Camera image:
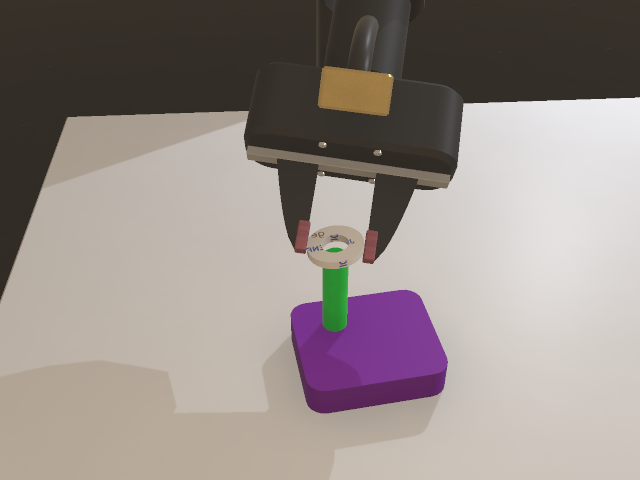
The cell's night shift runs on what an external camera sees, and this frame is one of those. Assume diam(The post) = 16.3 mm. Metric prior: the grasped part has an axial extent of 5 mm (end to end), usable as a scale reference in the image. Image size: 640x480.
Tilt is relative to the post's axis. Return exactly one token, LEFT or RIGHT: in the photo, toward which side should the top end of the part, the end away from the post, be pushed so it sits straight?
RIGHT

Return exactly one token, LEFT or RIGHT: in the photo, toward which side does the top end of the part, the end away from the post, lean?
LEFT
